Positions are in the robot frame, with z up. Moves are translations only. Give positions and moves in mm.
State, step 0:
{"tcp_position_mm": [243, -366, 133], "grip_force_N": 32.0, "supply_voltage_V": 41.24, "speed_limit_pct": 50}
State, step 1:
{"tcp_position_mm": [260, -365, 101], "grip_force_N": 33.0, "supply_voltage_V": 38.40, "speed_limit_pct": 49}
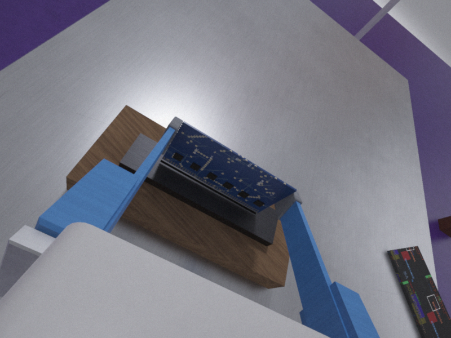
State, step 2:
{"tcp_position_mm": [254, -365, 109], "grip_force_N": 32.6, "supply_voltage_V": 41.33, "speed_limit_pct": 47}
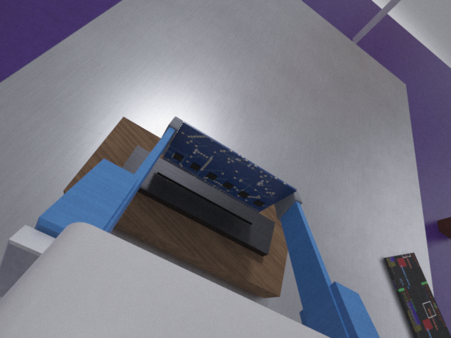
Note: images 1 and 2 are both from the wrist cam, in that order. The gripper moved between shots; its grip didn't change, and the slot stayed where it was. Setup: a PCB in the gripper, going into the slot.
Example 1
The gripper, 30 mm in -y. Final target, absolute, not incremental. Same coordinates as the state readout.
[254, -395, 109]
